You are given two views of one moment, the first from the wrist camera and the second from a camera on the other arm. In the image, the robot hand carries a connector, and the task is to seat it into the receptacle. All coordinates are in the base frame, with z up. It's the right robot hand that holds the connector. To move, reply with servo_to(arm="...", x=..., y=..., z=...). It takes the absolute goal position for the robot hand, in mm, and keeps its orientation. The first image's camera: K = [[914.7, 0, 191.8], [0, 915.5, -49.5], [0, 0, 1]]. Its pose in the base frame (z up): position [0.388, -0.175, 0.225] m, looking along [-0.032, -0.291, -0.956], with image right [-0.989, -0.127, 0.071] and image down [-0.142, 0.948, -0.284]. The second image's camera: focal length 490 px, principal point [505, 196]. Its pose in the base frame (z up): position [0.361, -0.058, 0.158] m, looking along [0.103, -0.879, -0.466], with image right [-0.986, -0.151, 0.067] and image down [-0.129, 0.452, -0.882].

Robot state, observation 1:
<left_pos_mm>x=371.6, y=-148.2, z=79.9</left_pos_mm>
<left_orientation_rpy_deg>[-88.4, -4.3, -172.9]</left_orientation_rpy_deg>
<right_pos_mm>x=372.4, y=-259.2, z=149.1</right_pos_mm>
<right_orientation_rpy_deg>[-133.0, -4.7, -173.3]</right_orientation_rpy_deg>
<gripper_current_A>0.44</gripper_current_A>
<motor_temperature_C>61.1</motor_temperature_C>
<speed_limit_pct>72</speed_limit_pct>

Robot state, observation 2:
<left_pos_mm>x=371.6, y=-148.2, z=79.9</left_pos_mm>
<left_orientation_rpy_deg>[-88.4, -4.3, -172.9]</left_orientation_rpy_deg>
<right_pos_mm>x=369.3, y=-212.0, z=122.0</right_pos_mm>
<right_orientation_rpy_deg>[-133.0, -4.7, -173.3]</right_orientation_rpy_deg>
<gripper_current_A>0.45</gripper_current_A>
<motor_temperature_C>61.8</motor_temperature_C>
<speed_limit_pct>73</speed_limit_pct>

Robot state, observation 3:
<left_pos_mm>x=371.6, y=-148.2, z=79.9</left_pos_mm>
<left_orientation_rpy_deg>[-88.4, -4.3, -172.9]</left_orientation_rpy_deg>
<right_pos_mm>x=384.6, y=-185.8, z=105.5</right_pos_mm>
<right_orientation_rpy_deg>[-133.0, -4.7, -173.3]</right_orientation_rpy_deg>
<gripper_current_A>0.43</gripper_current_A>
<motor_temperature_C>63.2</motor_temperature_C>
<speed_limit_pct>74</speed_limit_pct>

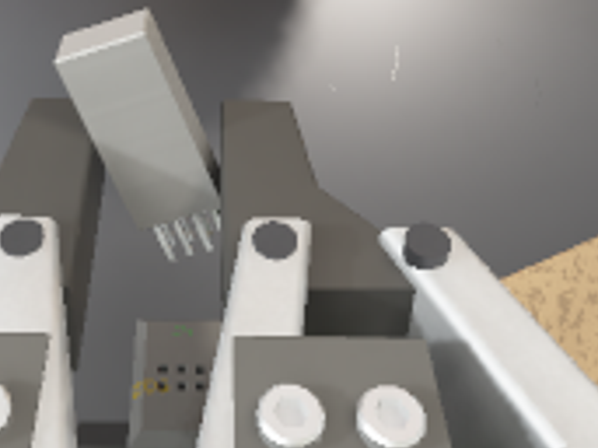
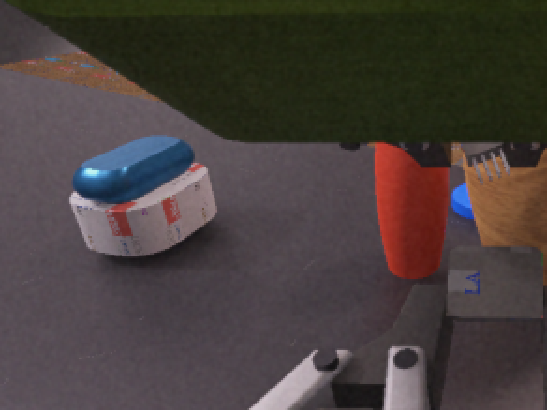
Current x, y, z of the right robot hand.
x=384.6, y=-185.8, z=105.5

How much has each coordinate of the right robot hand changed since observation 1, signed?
x=12.2, y=73.4, z=-43.6

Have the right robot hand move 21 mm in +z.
servo_to(arm="right", x=384.6, y=-185.8, z=126.5)

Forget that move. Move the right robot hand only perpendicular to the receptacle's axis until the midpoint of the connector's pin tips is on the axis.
servo_to(arm="right", x=385.7, y=-182.9, z=108.1)
